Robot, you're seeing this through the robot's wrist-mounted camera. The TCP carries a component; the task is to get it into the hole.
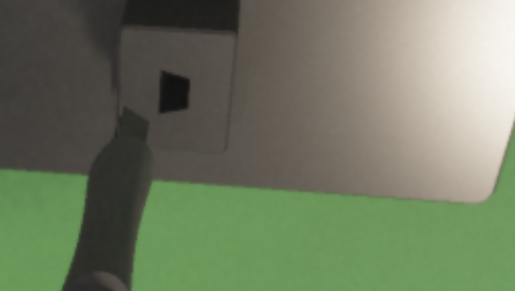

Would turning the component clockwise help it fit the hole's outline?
No.
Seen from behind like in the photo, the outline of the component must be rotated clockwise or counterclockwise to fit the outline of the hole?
counterclockwise
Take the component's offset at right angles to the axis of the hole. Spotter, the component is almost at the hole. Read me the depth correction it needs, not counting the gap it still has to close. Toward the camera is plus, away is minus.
-1.9 mm
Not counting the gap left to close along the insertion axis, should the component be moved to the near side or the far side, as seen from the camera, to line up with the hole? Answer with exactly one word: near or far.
far
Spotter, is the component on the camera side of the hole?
Yes
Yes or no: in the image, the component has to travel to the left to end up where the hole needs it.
No
